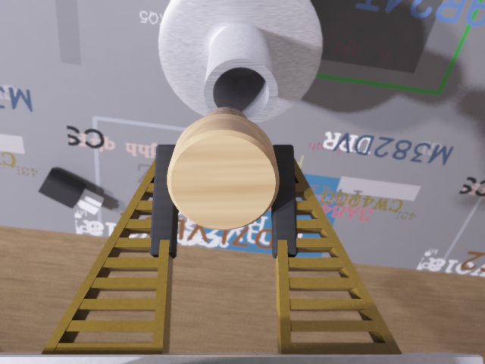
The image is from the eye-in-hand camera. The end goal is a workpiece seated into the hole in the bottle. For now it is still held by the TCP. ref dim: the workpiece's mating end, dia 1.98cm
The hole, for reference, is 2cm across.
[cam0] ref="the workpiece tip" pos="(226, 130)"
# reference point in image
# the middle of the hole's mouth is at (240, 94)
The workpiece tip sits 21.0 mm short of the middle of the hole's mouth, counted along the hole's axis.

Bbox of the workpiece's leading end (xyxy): [201, 107, 250, 153]
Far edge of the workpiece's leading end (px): (225, 153)
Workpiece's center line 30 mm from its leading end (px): (224, 170)
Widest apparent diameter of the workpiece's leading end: 49 px
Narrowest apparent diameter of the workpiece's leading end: 46 px
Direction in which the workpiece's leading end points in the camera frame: [-0.02, -0.45, 0.89]
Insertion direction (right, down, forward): [-0.01, -0.59, 0.81]
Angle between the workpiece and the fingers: 44 degrees
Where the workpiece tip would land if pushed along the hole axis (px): (227, 101)
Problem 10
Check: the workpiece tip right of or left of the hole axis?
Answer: Left
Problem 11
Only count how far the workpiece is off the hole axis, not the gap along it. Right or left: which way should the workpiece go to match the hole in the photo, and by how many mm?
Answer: Right, 4.7 mm
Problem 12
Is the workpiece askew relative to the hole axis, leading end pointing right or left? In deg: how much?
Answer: 0 degrees
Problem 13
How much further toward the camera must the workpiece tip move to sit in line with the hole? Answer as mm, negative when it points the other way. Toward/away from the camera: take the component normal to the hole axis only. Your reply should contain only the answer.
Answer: 3.1
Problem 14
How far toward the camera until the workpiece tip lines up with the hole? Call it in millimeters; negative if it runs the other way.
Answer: 3.1
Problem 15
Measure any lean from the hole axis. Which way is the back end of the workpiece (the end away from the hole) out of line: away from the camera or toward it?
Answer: Toward it
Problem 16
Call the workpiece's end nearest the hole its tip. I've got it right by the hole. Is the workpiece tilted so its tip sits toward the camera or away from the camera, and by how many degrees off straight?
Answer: Tip away from the camera, 10°
